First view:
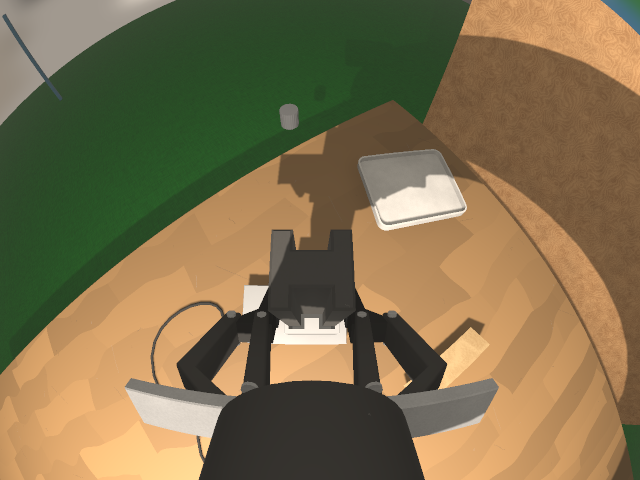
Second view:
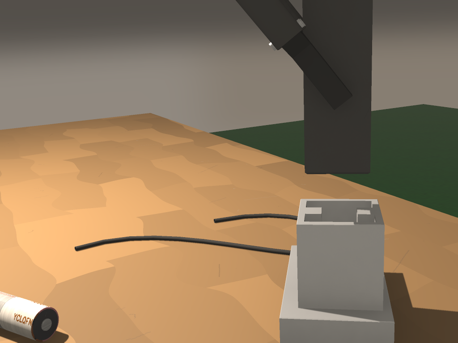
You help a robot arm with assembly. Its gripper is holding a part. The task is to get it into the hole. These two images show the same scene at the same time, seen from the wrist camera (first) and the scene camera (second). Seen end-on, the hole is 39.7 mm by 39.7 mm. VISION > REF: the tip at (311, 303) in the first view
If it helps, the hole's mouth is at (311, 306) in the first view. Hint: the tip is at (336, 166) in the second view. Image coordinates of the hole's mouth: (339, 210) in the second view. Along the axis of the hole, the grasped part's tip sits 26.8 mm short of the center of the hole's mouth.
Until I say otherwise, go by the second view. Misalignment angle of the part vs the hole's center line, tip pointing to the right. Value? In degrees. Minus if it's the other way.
0
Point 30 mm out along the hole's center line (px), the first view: (311, 301)
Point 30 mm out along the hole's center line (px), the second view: (339, 161)
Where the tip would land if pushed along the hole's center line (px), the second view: (336, 210)
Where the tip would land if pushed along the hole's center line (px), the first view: (311, 307)

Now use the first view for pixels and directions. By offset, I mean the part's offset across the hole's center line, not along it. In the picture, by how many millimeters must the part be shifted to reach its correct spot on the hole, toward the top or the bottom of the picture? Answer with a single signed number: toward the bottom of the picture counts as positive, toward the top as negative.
-1 mm

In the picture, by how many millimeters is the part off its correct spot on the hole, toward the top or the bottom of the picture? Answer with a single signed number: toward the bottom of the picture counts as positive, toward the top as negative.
+1 mm

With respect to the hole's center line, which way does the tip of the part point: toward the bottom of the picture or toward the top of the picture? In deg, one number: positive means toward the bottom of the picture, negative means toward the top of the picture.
0
